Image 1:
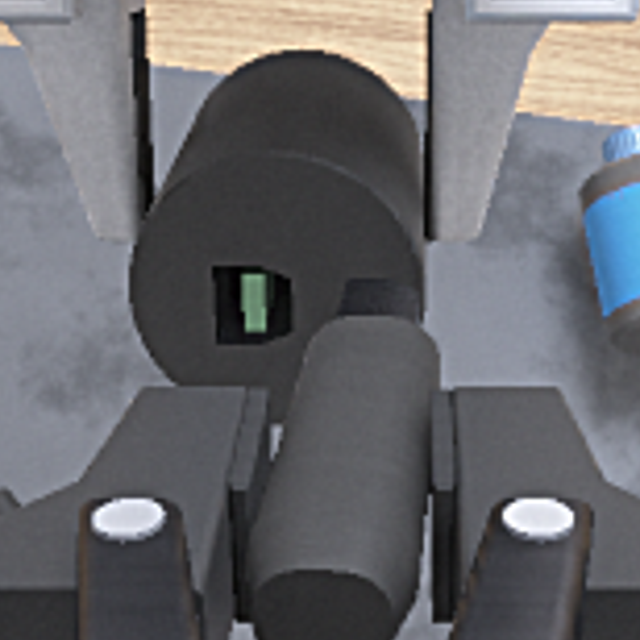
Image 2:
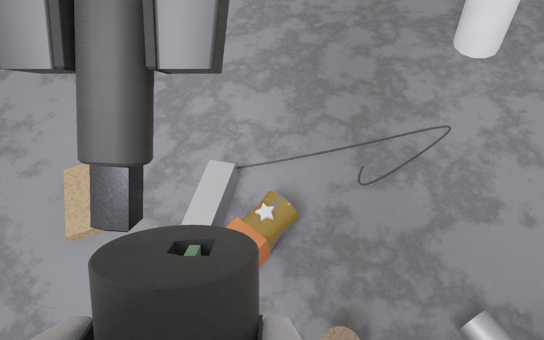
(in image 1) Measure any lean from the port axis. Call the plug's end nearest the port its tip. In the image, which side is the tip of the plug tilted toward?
Right
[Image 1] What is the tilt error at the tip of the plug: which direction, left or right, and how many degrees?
Right, 4°
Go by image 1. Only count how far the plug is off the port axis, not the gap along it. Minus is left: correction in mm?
-13.4 mm
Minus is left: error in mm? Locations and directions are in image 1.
13.4 mm
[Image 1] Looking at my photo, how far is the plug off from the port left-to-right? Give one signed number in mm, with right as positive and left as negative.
+13.4 mm
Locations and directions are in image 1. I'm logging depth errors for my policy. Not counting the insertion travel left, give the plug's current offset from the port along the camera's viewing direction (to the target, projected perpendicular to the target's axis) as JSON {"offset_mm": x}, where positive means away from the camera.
{"offset_mm": -3.2}
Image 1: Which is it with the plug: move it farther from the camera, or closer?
Move it farther from the camera, 3.2 mm.
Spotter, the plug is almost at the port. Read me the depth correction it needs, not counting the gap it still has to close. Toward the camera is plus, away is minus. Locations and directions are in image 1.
-3.2 mm
